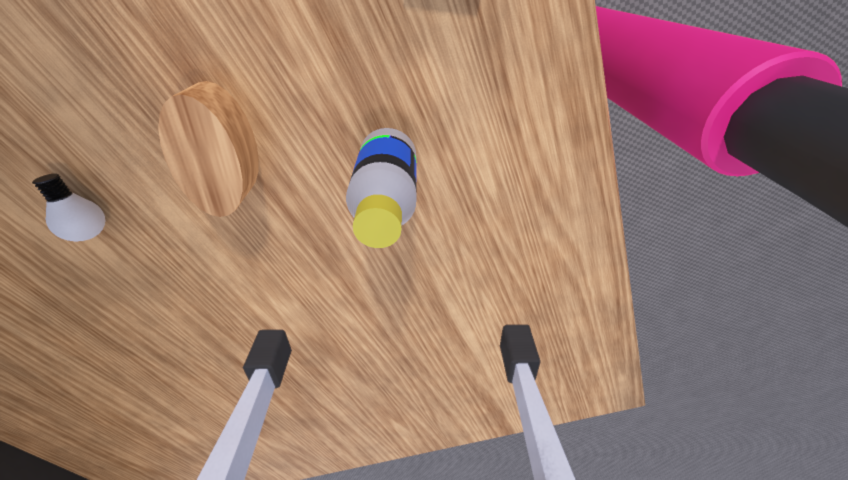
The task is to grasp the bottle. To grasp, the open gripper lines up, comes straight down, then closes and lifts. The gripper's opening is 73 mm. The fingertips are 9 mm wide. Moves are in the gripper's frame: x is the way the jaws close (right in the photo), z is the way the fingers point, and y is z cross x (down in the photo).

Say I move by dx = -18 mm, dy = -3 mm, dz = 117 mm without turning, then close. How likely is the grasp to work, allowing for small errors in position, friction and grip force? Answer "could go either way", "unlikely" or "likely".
unlikely

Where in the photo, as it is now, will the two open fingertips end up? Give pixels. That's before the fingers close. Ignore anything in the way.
(312, 177) and (435, 175)
